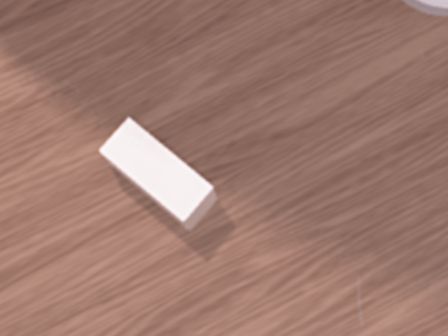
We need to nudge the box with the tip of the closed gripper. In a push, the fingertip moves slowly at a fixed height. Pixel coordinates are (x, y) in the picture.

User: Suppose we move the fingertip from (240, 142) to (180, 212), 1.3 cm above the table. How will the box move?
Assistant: It slides, and turns clockwise by about 45° (seen from above).
